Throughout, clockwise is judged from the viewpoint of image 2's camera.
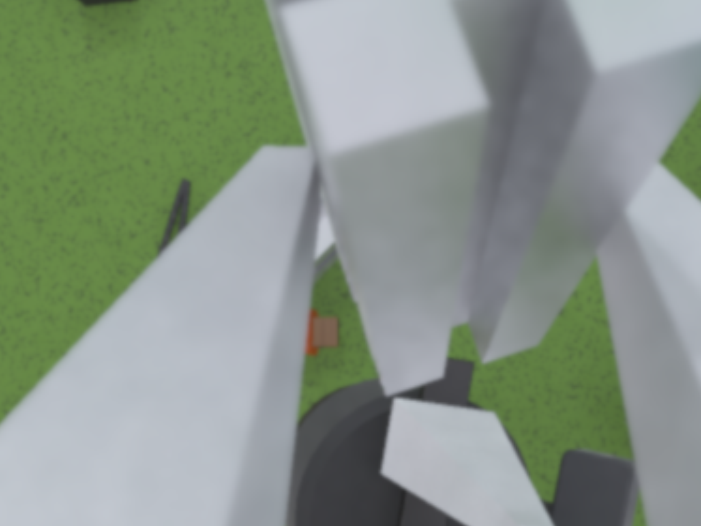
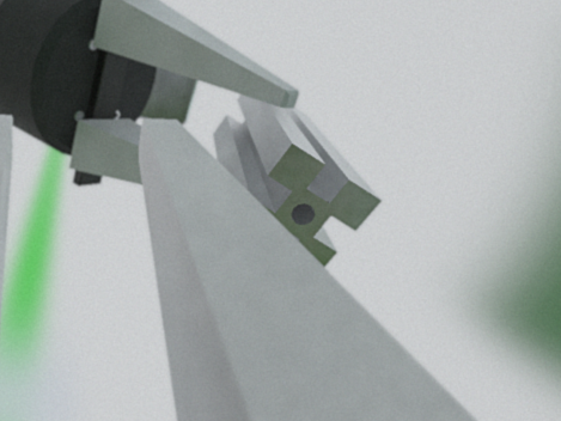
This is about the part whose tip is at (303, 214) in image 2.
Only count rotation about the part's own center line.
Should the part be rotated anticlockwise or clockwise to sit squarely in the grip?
anticlockwise

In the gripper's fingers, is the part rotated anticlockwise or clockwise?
clockwise
